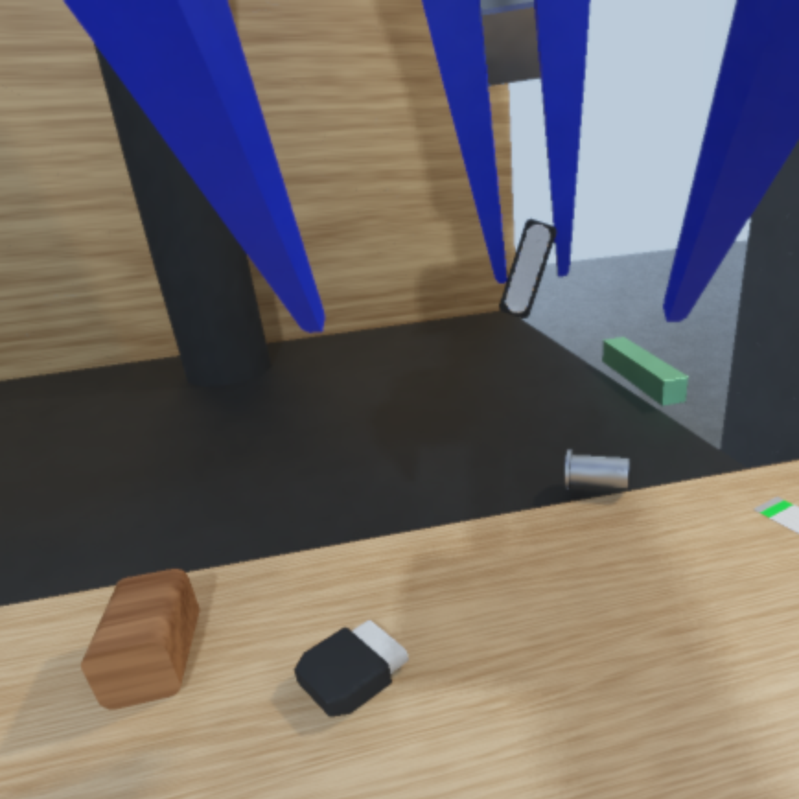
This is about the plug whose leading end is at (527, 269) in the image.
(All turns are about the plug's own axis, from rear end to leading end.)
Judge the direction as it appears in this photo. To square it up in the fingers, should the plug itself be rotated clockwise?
No
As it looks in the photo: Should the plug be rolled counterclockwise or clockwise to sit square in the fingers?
Counterclockwise
